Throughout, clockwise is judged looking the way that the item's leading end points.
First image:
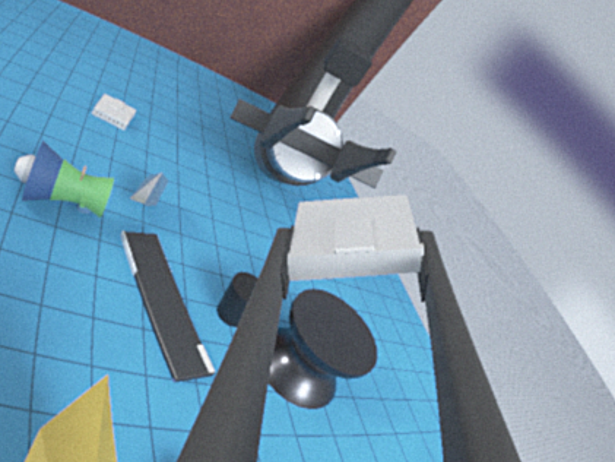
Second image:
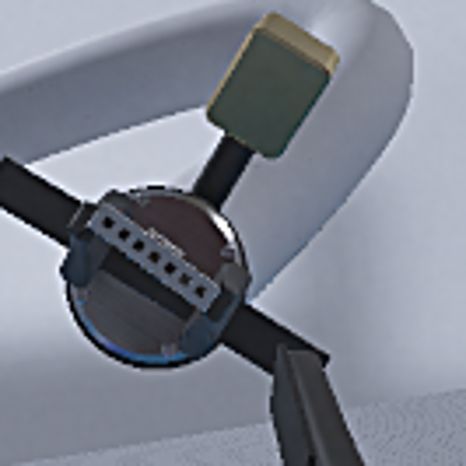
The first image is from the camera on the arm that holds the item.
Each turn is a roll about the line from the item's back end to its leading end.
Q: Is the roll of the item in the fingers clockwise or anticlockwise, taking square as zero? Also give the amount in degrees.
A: anticlockwise, 5°

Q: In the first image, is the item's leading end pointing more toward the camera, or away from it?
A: away

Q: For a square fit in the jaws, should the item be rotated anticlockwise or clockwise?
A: clockwise

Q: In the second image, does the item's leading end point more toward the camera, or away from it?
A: toward
